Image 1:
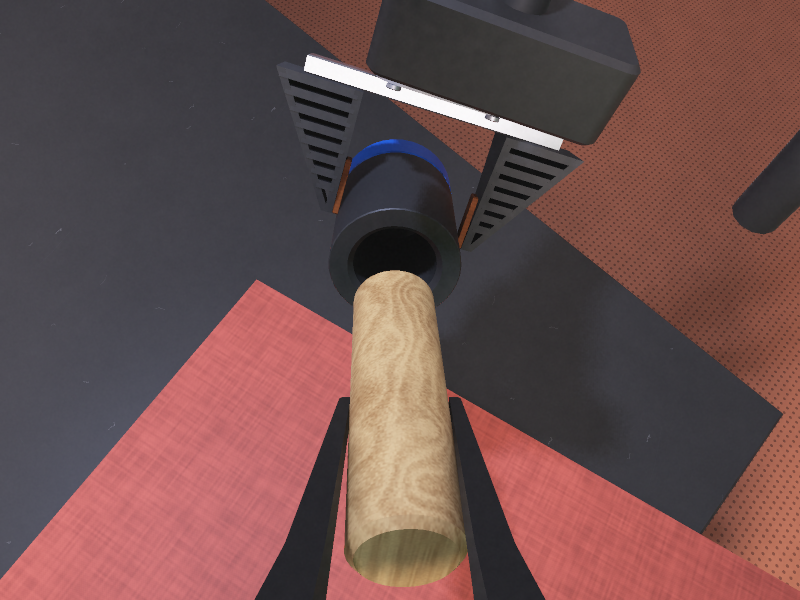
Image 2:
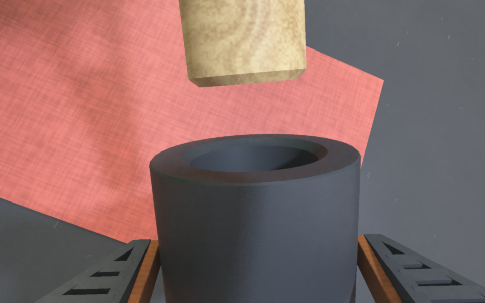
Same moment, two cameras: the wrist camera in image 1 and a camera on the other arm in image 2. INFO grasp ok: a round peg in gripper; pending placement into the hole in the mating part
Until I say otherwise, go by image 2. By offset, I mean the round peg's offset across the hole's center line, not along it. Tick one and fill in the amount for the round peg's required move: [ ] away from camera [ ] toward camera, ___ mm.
Toward camera, 2.7 mm

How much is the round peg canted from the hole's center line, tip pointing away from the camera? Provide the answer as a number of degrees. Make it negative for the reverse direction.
0.7

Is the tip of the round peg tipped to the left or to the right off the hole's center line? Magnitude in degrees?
right, 2.1 deg
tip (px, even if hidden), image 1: (393,300)
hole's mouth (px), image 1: (394,267)
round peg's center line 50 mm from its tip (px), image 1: (399,410)
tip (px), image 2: (247,82)
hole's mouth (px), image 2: (253,150)
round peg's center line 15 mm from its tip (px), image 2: (242,14)
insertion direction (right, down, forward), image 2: [0.05, 0.97, 0.22]
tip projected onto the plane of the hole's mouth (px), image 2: (250,148)
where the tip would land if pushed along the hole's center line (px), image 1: (394,274)
